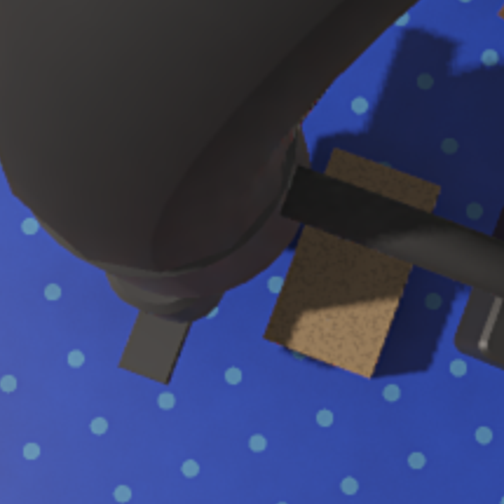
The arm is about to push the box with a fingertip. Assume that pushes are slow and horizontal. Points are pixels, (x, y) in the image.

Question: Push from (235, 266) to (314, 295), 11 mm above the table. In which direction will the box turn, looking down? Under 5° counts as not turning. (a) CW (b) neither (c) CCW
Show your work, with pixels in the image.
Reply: In the image, it goes mostly right.
The center of mass is at (352, 264).
The push's line passes below the center of mass.
Pushing right, below the center of mass, turns it counterclockwise.
Answer: c
